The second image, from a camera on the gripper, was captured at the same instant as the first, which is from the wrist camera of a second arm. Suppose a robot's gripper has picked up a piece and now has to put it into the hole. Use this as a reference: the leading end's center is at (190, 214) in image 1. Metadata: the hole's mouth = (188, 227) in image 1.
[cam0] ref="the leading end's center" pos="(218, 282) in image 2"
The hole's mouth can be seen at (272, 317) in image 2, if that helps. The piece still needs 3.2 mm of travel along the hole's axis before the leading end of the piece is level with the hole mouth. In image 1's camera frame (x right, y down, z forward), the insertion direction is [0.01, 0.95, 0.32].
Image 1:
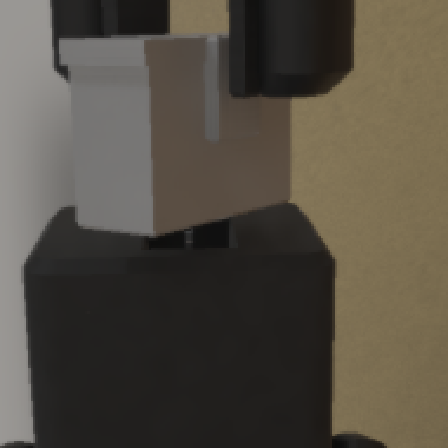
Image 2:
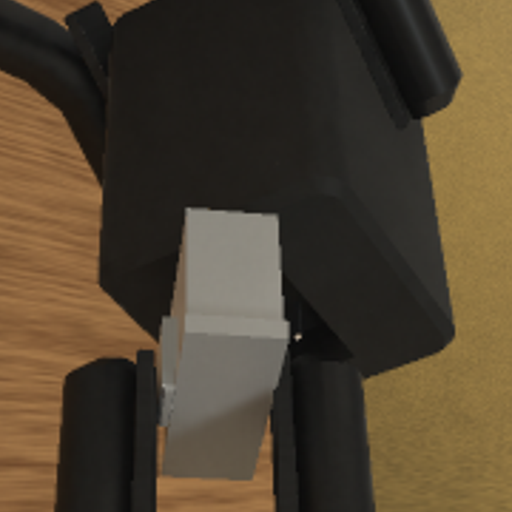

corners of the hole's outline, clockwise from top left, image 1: (146, 210), (228, 208), (238, 247), (141, 249)
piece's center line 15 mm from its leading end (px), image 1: (186, 42)
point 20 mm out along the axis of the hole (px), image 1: (184, 19)
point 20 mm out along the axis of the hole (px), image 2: (280, 478)
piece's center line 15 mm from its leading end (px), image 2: (220, 406)
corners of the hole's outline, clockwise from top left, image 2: (181, 275), (258, 244), (355, 356), (283, 382)
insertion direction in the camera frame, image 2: [-0.05, -0.77, 0.64]
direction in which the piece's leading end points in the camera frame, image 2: [-0.05, -0.77, 0.64]
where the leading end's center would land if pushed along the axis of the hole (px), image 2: (218, 258)
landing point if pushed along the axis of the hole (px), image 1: (190, 249)

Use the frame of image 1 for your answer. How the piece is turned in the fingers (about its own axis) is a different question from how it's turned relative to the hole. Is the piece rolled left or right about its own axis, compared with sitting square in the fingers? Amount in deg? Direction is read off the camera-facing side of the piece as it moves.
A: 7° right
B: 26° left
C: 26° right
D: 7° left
D

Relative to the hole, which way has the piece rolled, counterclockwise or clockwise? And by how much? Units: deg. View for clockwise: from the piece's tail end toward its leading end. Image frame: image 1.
clockwise, 38°

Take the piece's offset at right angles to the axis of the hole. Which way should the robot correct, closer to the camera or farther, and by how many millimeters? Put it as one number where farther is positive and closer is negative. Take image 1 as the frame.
+11 mm

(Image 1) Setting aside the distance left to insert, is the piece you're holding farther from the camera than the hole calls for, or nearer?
Nearer

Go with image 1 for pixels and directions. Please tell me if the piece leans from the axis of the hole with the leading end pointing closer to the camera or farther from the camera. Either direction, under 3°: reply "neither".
neither

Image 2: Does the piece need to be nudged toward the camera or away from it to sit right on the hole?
Away from it

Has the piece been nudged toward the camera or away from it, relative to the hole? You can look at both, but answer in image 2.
Toward it
